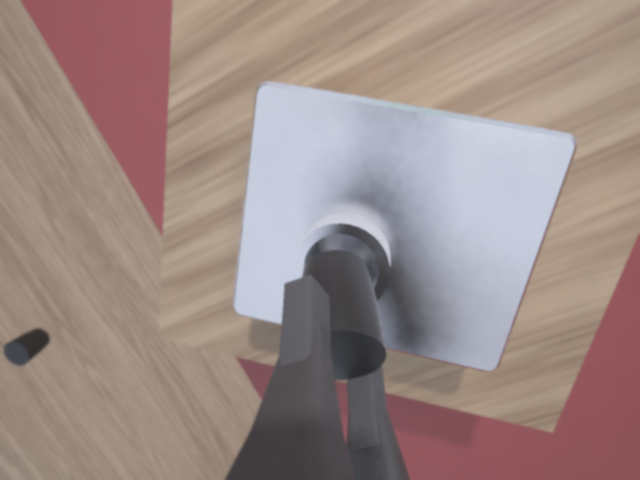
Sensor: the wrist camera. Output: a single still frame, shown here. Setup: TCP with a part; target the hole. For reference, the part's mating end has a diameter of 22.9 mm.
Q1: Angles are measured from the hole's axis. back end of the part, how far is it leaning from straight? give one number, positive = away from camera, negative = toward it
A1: +24°

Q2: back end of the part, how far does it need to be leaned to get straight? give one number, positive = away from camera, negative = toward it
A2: -24°

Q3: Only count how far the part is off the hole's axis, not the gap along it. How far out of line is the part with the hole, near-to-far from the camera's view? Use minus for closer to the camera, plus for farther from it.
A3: -0.9 mm

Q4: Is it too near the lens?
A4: Yes

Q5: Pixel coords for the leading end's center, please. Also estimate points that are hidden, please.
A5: (335, 272)

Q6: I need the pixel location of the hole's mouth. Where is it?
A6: (340, 270)

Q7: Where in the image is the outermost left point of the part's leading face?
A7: (303, 268)

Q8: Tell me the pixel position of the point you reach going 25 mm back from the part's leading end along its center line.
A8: (338, 345)

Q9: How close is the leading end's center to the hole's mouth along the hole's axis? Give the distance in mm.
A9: 4.7 mm

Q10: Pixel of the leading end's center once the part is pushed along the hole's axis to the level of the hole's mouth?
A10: (337, 266)

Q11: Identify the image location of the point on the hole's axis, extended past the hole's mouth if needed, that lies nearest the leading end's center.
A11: (338, 276)
